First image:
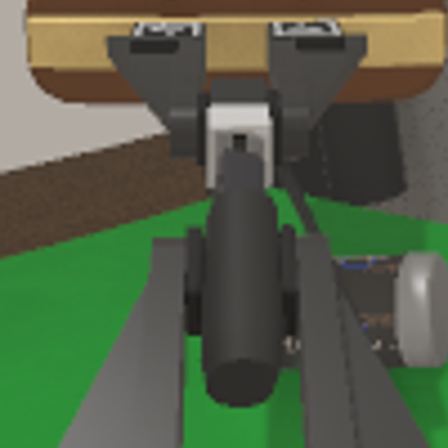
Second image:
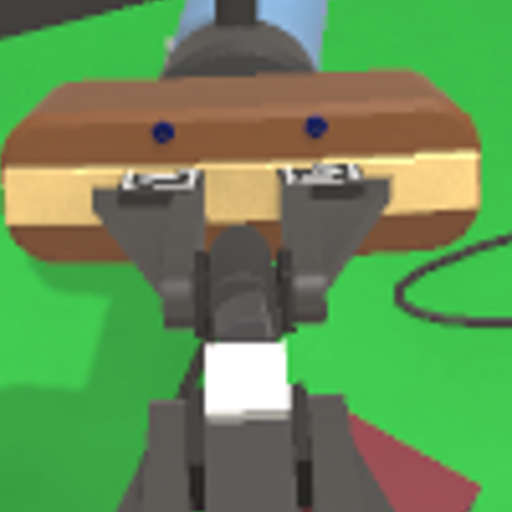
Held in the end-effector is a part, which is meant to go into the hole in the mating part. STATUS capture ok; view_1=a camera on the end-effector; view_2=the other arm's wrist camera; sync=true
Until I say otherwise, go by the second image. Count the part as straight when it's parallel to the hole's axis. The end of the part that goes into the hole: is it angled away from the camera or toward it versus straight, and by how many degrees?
Toward the camera, 21.3°
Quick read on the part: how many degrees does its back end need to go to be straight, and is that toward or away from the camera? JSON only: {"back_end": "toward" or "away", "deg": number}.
{"back_end": "toward", "deg": 21.3}
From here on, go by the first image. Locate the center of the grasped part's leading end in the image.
(240, 167)
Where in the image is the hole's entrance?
(239, 157)
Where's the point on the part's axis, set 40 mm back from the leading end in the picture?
(242, 354)
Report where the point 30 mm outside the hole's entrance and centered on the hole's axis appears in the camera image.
(241, 226)
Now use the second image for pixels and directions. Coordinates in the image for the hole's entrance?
(246, 372)
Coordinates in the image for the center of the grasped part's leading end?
(245, 346)
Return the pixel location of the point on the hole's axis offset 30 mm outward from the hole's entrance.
(240, 243)
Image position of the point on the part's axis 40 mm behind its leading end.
(243, 263)
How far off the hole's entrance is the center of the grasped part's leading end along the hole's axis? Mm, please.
5.3 mm
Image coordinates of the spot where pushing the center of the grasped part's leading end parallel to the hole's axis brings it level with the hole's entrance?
(246, 372)
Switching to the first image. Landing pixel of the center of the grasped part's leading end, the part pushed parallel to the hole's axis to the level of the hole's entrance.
(239, 157)
